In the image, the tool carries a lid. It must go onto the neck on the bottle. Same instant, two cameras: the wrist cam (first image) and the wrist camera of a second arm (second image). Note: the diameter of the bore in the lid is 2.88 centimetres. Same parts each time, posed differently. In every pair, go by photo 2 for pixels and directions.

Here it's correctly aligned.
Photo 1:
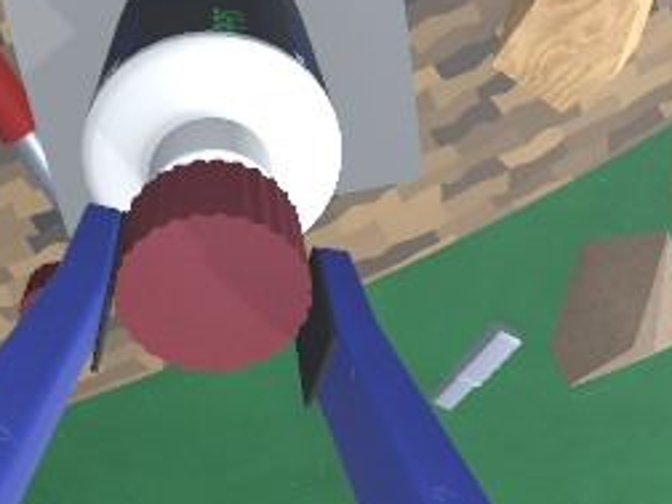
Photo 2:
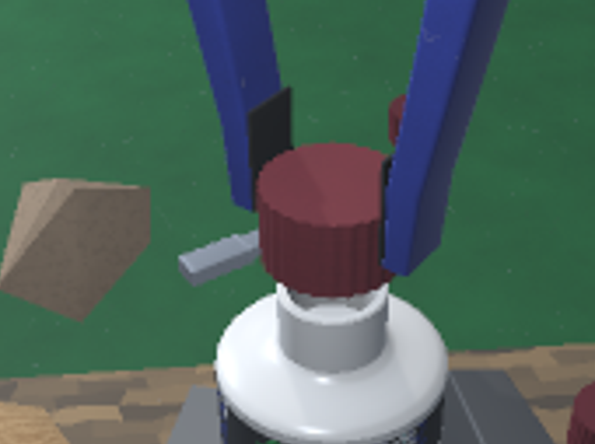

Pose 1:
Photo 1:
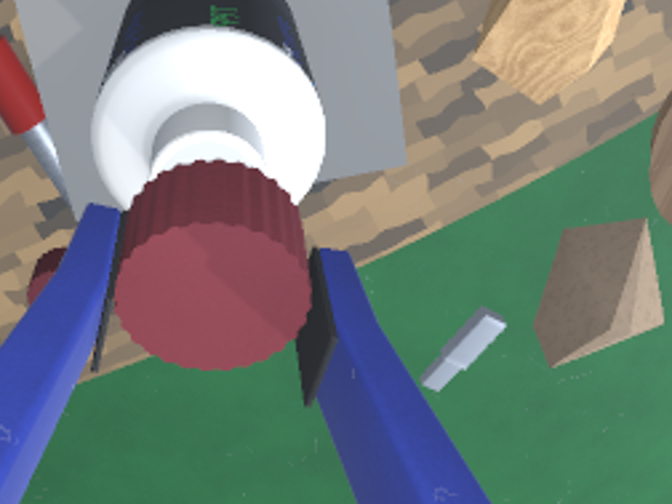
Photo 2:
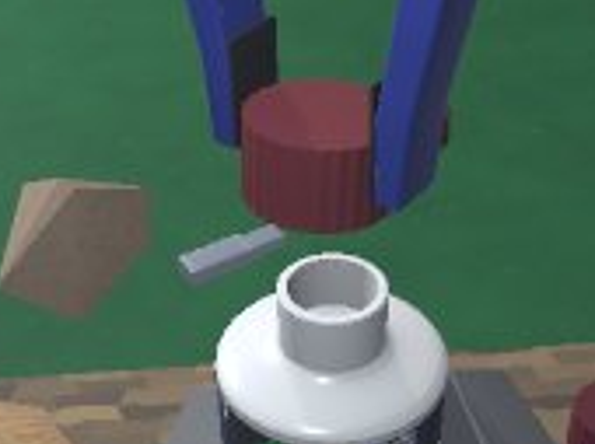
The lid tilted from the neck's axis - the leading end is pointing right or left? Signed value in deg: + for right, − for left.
-3
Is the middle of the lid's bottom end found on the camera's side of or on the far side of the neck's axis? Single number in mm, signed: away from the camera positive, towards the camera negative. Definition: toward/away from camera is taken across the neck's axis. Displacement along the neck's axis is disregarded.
-5
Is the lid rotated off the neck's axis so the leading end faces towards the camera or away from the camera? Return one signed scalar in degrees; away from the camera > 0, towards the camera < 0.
-3

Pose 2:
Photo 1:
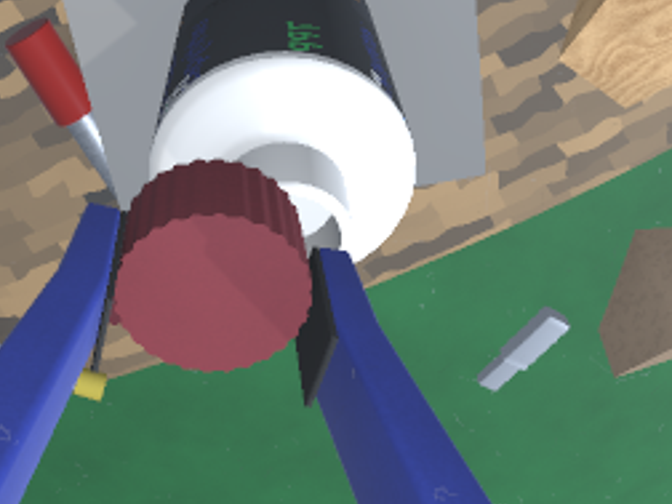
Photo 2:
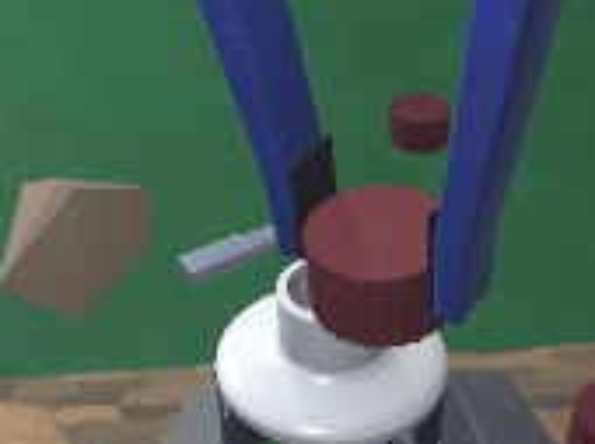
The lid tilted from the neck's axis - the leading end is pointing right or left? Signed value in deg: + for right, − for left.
4
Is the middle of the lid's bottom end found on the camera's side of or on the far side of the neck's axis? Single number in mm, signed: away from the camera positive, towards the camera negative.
-8
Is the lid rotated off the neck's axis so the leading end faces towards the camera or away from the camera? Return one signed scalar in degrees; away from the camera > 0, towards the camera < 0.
3

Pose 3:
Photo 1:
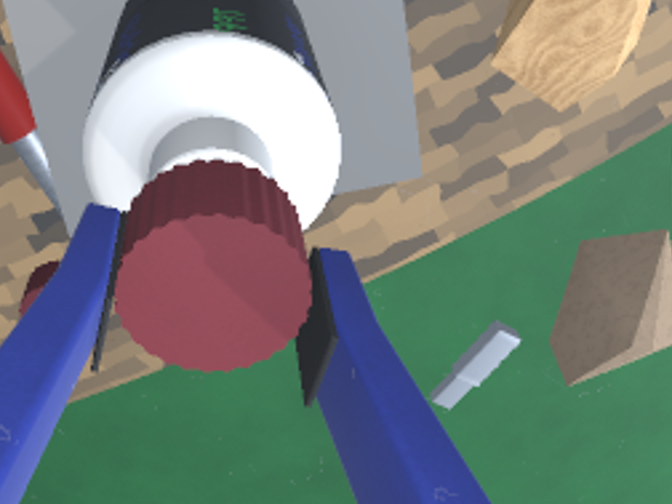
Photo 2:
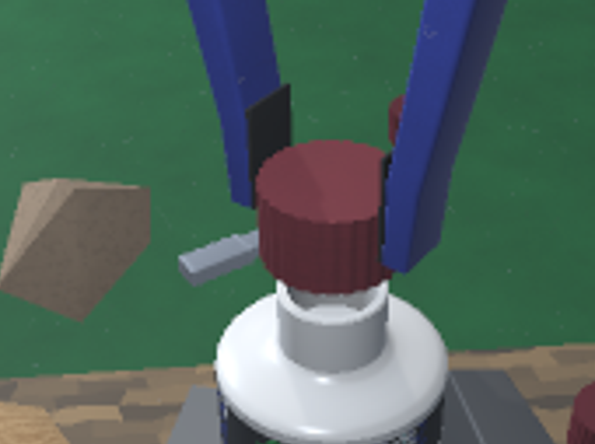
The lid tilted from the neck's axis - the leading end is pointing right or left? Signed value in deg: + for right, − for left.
0
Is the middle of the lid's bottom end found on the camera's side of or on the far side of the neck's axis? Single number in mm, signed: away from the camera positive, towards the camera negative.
0
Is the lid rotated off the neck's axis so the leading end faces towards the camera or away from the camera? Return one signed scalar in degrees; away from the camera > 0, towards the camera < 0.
0

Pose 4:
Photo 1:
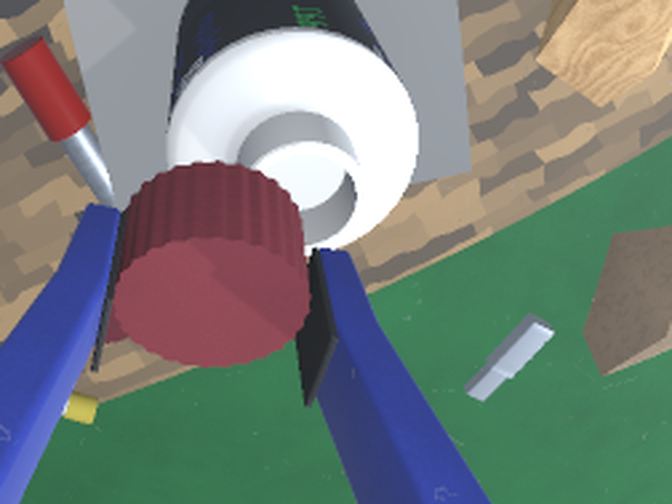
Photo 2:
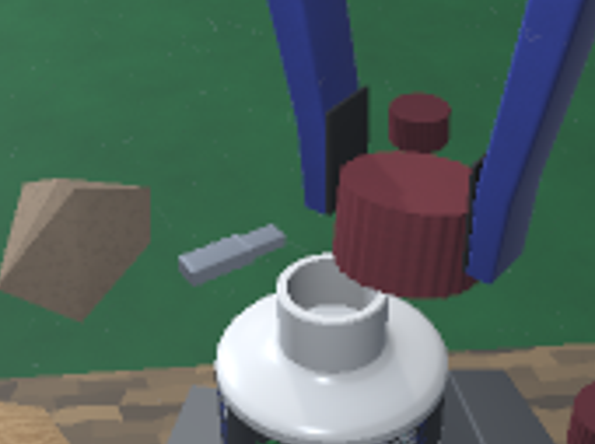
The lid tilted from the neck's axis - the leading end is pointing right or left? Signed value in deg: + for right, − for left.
-5
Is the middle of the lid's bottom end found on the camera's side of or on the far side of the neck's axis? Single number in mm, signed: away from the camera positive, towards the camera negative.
-9
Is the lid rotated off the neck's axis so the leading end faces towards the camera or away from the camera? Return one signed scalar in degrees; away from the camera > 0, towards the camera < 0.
-10

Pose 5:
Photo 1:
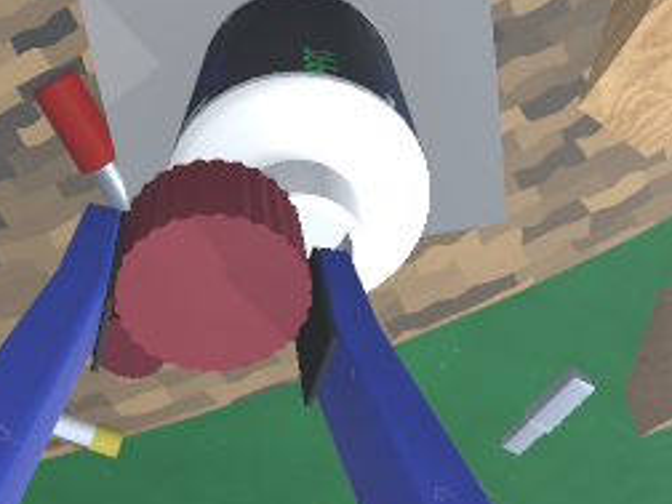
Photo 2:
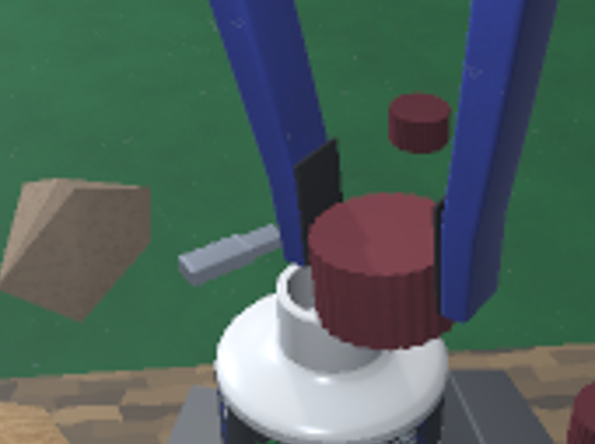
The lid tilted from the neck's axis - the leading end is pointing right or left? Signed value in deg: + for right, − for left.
5
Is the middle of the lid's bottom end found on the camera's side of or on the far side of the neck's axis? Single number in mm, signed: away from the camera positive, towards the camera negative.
-11
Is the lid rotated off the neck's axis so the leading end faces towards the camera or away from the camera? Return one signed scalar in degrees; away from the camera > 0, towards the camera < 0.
-4
